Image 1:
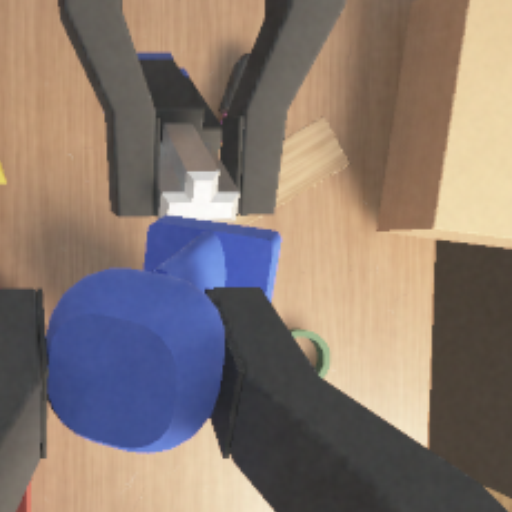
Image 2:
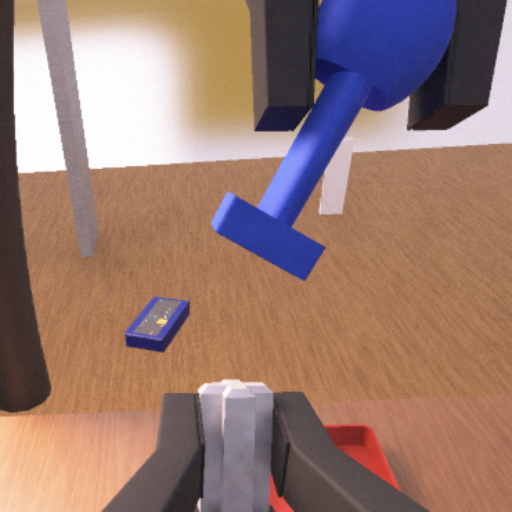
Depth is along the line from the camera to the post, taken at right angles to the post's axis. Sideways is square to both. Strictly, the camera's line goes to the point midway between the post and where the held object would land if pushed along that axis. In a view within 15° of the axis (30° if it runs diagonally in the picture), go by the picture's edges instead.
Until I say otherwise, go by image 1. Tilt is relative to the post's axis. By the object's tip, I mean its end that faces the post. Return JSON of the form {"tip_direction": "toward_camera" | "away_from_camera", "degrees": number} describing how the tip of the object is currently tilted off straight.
{"tip_direction": "away_from_camera", "degrees": 25}
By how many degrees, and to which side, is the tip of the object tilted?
18° to the right
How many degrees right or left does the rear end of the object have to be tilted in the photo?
18° right.
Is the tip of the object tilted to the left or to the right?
The tip is tilted to the right.
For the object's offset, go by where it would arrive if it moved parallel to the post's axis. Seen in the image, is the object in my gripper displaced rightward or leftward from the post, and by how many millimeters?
Leftward, 4 mm
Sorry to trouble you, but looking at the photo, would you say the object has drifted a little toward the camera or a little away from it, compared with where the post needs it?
toward
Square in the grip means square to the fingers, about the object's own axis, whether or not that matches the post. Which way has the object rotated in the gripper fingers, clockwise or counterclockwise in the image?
Clockwise
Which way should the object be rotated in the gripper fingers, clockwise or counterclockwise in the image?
Counterclockwise
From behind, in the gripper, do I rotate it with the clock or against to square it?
against
